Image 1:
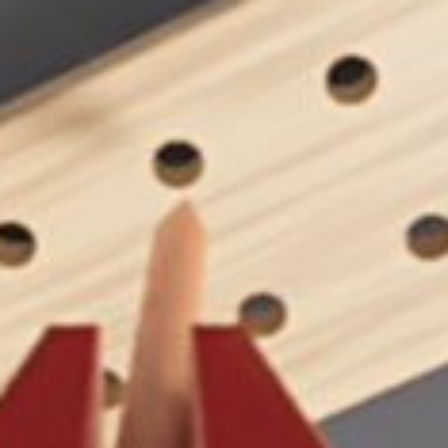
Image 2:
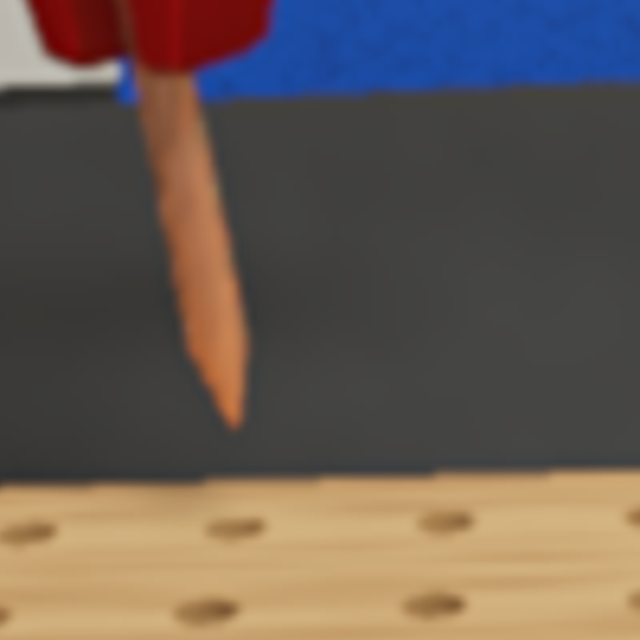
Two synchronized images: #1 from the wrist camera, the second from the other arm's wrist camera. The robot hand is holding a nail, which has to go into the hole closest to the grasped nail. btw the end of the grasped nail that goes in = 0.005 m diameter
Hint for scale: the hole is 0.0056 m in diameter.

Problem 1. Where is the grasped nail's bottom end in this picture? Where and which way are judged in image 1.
(186, 200)
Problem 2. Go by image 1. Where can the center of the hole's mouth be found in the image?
(177, 164)
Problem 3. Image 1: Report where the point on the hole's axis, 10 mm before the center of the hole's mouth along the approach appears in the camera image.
(180, 202)
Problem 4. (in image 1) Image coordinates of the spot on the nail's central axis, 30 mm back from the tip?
(159, 383)
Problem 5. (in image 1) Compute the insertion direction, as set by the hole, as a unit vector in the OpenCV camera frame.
[0.00, -0.32, 0.95]
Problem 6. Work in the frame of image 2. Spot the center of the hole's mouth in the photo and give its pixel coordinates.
(236, 528)
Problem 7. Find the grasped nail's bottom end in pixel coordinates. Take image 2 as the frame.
(235, 423)
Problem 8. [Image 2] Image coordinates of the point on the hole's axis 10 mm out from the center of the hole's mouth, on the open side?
(228, 424)
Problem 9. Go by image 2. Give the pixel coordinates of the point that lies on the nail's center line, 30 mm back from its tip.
(168, 97)
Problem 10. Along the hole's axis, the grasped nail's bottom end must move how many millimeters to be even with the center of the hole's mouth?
10 mm
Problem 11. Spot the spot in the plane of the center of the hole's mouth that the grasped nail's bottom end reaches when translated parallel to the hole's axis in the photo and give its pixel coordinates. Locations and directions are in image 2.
(243, 528)
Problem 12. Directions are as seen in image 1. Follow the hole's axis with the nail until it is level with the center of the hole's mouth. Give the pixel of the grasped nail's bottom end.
(183, 161)
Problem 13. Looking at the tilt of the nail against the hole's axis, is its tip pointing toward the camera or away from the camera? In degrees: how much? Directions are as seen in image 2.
0 degrees
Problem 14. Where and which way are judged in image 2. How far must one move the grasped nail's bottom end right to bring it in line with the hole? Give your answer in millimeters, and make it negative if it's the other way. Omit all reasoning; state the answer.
-1
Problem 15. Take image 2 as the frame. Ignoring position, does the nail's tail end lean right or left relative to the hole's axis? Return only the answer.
left
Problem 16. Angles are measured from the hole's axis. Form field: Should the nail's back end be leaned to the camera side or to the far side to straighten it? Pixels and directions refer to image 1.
The back end should be leaned 4° to the camera side.
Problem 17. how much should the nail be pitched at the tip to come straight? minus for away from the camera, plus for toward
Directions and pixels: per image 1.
-4°
